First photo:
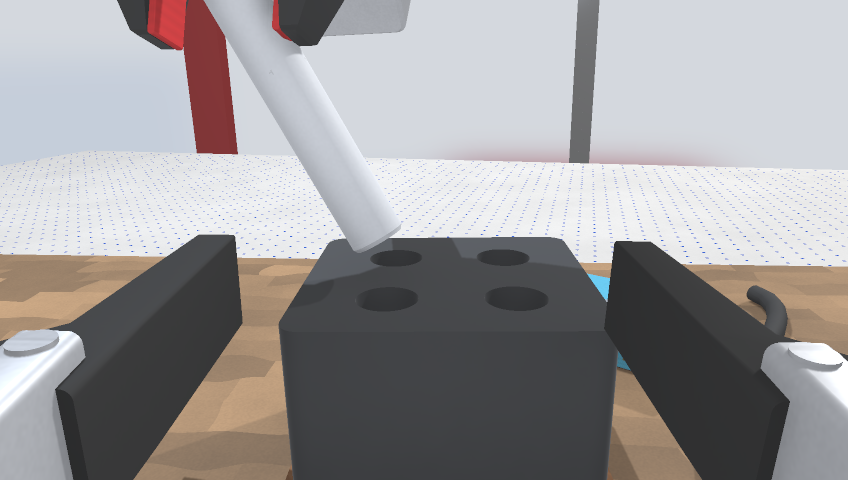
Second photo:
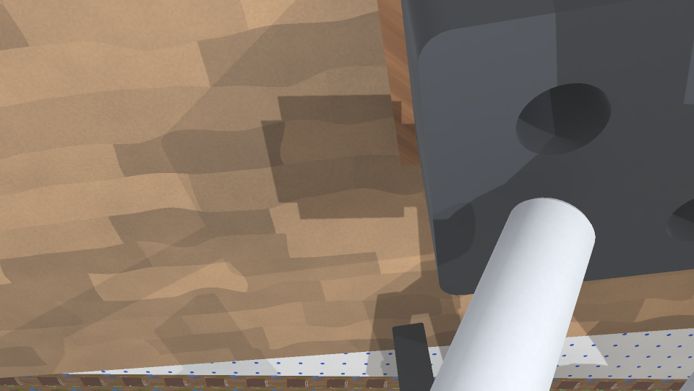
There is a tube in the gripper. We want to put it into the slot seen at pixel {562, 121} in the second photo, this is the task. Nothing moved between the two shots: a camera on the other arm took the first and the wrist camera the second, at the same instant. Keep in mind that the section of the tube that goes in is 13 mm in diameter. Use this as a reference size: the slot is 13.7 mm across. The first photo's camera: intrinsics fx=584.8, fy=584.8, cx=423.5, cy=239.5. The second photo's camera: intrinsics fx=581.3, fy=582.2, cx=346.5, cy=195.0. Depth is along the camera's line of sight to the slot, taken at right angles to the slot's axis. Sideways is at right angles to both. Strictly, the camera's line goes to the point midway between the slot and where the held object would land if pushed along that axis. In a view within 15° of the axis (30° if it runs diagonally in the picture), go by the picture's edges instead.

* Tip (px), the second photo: (551, 226)
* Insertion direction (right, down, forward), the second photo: [-0.02, -0.73, 0.68]
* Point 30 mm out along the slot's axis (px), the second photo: (636, 293)
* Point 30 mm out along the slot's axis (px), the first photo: (392, 142)
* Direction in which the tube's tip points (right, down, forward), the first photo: [0.49, 0.86, 0.15]
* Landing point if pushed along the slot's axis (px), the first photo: (380, 275)
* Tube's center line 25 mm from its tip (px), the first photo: (324, 146)
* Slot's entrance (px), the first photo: (396, 257)
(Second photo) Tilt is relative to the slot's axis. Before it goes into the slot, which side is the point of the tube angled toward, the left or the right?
It's angled toward the right.
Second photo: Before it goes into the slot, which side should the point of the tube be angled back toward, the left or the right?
It should be angled back toward the left.
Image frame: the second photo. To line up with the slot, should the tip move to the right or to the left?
Right
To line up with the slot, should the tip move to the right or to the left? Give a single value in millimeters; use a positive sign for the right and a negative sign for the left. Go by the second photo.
6.7
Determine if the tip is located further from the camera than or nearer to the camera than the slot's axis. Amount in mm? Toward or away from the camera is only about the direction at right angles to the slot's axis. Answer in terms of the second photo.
11.8 mm further
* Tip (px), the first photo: (379, 240)
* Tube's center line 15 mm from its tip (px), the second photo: (524, 299)
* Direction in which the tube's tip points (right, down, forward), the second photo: [0.47, -0.64, 0.61]
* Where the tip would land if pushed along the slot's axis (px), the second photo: (537, 185)
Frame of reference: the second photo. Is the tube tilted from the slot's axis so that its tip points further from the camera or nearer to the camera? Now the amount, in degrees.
15° further
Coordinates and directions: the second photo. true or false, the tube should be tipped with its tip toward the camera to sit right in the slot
true
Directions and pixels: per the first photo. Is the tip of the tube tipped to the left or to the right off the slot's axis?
Right
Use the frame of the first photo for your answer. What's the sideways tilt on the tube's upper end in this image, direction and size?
Left, 28°
